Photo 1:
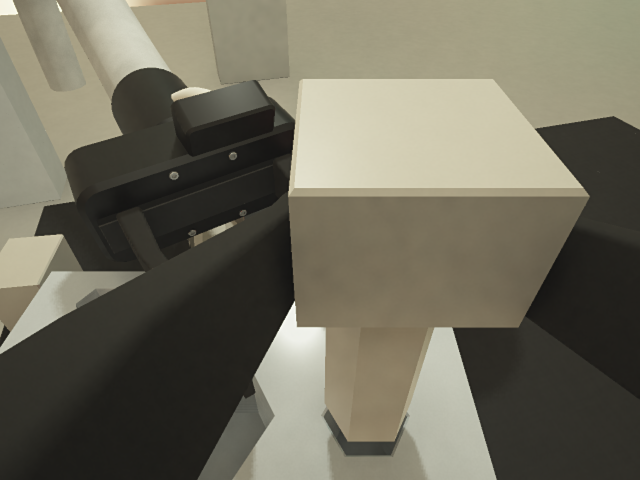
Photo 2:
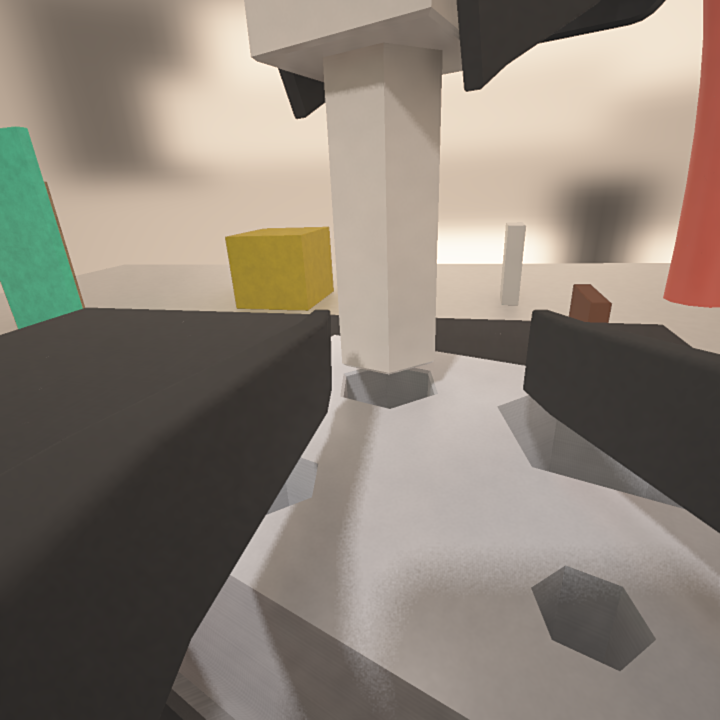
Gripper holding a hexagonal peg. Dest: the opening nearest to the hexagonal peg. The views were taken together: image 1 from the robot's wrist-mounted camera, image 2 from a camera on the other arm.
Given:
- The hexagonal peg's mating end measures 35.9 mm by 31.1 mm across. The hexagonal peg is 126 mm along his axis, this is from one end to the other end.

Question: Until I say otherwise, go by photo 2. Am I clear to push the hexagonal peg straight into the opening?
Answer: Yes. It's lined up and straight, so push it straight in.
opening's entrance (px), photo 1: (365, 415)
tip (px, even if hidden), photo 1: (367, 404)
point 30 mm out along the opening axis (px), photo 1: (371, 380)
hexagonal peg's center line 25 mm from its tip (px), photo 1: (372, 373)
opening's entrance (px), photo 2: (387, 382)
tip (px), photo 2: (387, 355)
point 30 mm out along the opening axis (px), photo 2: (385, 303)
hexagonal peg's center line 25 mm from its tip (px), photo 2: (385, 286)
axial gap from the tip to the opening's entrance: 10.9 mm
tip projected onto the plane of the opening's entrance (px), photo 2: (387, 382)
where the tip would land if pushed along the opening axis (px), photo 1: (365, 416)
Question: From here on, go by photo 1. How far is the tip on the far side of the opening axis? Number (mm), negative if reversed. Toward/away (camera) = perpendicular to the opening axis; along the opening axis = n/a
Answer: -0.1
